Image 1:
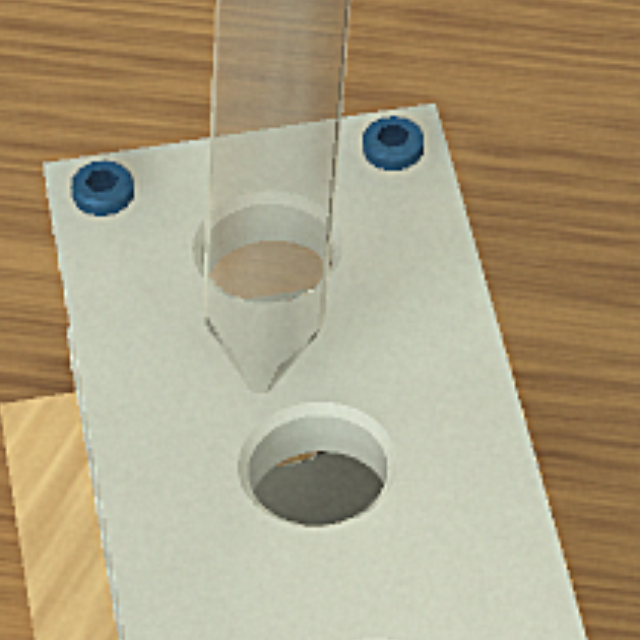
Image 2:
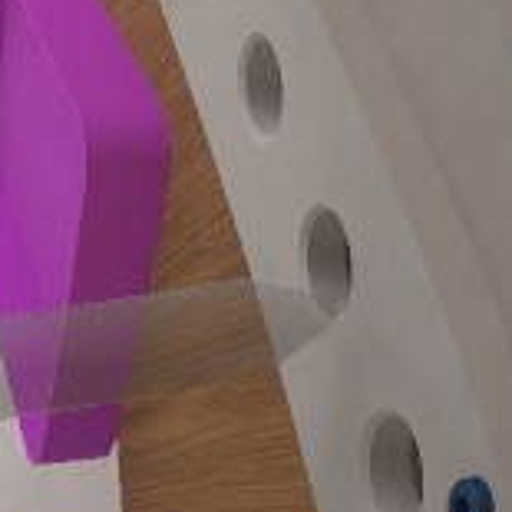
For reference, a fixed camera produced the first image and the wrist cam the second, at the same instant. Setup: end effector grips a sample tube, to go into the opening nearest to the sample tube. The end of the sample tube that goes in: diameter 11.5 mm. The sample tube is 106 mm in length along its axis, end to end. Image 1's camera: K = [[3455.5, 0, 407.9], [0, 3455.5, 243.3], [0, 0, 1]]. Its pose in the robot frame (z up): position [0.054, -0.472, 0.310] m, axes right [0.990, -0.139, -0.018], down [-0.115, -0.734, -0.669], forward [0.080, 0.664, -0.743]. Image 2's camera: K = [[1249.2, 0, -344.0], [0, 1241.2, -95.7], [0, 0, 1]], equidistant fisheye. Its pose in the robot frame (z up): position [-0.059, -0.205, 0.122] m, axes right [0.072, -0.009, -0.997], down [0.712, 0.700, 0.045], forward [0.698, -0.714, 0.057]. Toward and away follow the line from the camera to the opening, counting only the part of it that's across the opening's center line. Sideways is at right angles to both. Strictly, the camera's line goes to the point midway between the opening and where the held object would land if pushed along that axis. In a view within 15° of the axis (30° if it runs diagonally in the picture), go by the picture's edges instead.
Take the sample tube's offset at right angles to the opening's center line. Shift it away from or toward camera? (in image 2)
Away
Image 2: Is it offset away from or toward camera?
Toward
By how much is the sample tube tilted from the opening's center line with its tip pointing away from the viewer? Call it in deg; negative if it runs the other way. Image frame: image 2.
-5
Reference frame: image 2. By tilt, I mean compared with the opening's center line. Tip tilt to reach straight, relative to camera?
5° away from the camera.
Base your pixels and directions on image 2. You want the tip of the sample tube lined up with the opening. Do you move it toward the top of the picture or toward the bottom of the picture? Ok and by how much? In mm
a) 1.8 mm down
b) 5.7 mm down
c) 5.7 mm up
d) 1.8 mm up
c
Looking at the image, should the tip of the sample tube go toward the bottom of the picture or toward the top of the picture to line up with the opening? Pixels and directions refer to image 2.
up
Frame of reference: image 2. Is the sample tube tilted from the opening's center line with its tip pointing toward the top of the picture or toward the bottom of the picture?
up
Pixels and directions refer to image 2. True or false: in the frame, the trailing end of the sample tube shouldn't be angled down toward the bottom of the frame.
True
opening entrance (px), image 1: (317, 463)
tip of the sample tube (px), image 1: (259, 382)
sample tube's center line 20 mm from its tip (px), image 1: (268, 239)
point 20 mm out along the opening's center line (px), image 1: (309, 326)
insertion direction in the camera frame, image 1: [0.02, 0.67, 0.74]
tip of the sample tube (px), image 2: (333, 311)
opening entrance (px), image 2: (323, 265)
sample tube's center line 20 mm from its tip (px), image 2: (171, 342)
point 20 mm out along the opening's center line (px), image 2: (173, 284)
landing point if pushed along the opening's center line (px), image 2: (355, 307)
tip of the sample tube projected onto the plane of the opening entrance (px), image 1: (261, 402)
